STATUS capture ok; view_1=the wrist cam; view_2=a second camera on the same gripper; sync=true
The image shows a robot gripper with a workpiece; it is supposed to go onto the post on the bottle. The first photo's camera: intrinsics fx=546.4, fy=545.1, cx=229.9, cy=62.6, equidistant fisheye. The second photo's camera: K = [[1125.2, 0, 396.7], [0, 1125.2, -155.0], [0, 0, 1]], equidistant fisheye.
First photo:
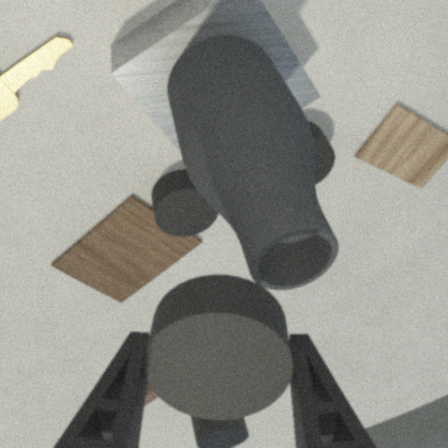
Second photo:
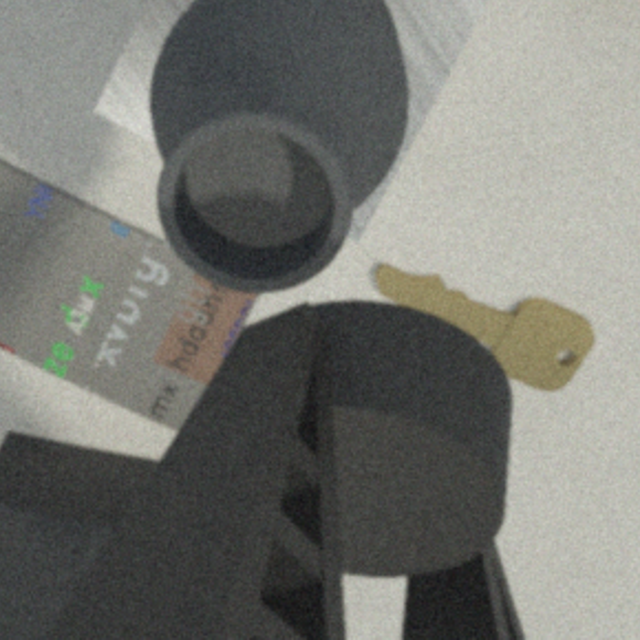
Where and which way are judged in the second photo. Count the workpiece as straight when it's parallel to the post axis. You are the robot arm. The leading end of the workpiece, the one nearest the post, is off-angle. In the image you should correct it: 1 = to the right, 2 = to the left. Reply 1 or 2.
2

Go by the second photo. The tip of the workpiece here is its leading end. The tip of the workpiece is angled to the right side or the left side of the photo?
It is angled to the right side.

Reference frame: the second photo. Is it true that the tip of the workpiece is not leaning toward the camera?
No

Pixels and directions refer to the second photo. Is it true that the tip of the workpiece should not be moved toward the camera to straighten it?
Yes

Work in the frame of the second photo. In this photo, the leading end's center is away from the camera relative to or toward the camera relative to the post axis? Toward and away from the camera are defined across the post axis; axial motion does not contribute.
Away

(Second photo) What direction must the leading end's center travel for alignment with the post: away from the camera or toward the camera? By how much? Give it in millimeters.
Toward, 14.4 mm

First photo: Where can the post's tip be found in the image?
(295, 261)

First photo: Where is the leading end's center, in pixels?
(219, 328)

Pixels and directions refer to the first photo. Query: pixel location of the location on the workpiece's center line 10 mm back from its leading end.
(218, 359)

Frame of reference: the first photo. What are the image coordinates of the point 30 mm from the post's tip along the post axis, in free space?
(342, 372)

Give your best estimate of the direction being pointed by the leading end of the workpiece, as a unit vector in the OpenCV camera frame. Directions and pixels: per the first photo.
[0.00, -0.15, 0.99]

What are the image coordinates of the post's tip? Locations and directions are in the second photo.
(253, 206)

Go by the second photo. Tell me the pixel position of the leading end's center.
(374, 393)

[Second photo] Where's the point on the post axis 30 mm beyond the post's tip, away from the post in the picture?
(223, 330)

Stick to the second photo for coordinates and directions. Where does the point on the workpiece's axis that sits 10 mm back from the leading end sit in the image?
(359, 472)

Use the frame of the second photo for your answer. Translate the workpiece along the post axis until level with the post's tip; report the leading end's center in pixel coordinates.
(371, 338)

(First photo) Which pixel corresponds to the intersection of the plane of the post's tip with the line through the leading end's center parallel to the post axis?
(207, 282)

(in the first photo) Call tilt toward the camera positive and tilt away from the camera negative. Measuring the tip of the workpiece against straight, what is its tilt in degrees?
-20.7°

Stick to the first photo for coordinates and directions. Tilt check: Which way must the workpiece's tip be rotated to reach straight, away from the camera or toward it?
The tip must be rotated 20.7° toward the camera.
